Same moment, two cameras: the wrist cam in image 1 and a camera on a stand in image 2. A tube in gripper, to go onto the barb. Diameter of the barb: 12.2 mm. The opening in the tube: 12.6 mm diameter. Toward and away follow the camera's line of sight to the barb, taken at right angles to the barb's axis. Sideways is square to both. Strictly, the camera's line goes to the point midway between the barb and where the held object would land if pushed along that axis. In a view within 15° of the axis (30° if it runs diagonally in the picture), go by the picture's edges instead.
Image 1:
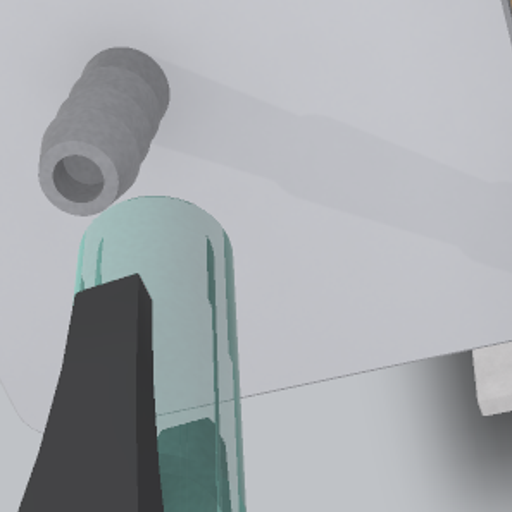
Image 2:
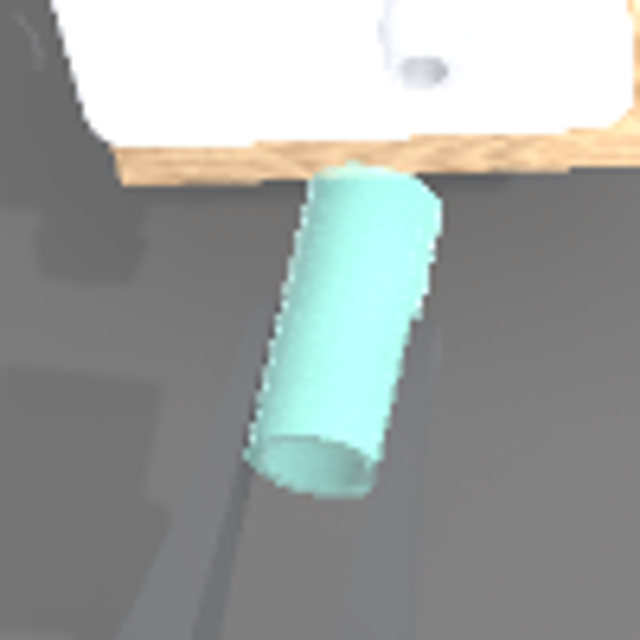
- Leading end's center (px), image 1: [155, 259]
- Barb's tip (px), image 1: [78, 179]
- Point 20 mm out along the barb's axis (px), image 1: [33, 263]
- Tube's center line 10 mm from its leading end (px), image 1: [154, 317]
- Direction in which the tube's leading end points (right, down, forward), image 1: [0.01, -0.67, 0.75]
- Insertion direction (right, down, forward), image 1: [0.17, -0.57, 0.81]
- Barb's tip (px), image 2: [423, 70]
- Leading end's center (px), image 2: [376, 197]
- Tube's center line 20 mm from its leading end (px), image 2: [344, 335]
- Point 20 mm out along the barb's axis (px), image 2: [417, 198]
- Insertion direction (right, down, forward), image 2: [-0.07, -0.80, 0.60]
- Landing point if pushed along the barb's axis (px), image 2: [380, 118]
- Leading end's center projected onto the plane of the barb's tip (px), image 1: [174, 207]

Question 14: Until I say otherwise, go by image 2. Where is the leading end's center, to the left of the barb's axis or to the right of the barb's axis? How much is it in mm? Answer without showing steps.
5 mm left

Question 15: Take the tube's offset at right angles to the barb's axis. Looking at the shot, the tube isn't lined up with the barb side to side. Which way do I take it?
Right

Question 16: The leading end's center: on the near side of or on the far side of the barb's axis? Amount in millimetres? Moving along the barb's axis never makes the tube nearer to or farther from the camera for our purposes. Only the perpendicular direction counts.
11 mm to the far side

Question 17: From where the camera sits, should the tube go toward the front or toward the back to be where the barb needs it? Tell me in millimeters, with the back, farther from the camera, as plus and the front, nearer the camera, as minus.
-11 mm

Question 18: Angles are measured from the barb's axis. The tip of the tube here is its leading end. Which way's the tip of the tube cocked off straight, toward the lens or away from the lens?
Toward

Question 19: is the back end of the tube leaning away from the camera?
yes

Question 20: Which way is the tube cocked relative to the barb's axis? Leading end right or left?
Right

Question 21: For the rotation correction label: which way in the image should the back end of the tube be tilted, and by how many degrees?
Right, 8°

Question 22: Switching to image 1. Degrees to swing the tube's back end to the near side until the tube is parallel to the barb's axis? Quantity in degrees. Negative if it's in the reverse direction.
3
